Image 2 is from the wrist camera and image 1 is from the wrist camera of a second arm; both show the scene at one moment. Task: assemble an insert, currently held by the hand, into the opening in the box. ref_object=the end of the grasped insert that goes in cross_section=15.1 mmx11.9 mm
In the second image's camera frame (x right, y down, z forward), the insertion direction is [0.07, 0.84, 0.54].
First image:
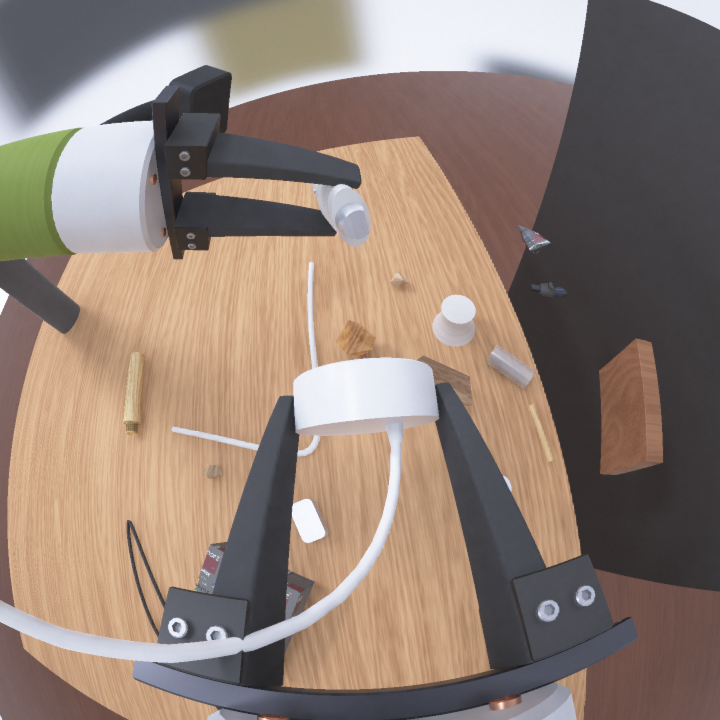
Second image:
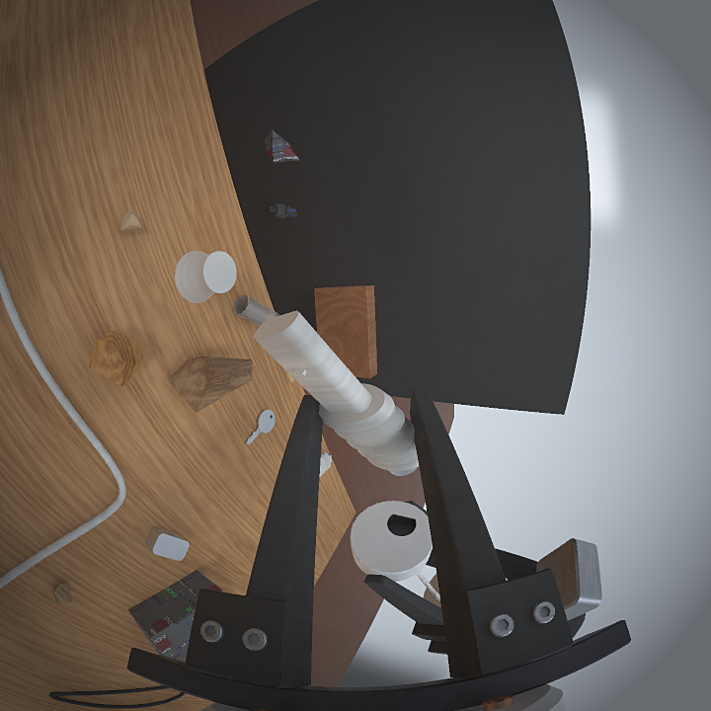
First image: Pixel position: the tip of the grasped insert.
(358, 225)
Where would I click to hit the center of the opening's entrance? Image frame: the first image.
(388, 375)
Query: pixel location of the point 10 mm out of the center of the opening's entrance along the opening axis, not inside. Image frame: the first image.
(384, 346)
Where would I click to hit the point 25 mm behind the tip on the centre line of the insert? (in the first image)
(340, 207)
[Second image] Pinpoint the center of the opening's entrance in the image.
(401, 523)
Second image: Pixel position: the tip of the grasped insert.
(405, 460)
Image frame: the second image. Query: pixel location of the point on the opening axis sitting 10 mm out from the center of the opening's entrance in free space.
(402, 515)
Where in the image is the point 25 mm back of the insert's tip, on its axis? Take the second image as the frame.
(374, 428)
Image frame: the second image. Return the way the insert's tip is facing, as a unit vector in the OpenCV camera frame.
[0.53, 0.65, 0.54]
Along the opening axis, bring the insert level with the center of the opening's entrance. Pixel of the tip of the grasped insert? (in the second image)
(399, 529)
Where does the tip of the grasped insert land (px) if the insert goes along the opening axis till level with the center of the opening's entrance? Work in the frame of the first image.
(375, 376)
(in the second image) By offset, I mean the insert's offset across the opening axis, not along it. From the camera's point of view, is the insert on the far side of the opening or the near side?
The near side
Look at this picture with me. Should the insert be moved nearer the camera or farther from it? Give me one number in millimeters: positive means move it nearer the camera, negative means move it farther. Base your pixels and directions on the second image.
-4.0 mm
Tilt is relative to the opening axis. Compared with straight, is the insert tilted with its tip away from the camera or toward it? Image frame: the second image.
It's tilted with its tip away from the camera.
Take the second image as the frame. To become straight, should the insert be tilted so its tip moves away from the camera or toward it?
It should be tilted so its tip moves toward the camera.
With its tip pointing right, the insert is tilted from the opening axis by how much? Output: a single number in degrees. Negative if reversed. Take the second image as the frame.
27
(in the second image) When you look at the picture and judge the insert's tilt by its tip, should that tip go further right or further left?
The tip should go further left.
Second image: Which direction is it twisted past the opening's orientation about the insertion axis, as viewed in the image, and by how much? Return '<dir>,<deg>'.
clockwise,8
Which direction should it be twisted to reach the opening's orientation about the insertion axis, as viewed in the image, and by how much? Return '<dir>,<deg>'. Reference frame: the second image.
counterclockwise,8
